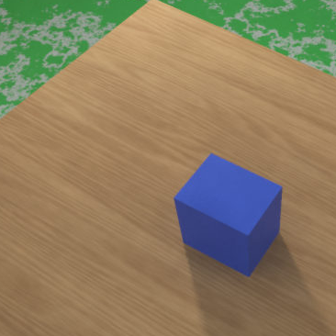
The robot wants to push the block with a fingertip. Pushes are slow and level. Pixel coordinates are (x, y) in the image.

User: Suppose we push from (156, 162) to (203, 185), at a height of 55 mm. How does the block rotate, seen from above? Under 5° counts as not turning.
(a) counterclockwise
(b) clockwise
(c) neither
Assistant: c
